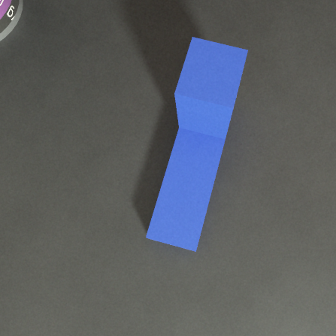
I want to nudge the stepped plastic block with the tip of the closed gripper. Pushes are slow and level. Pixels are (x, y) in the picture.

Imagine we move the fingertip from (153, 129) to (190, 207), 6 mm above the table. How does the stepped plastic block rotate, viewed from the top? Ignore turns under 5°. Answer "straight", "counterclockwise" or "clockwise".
counterclockwise

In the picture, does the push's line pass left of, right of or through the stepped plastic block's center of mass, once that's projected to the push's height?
Left of it

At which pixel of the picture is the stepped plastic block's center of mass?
(201, 131)

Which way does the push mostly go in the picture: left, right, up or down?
down
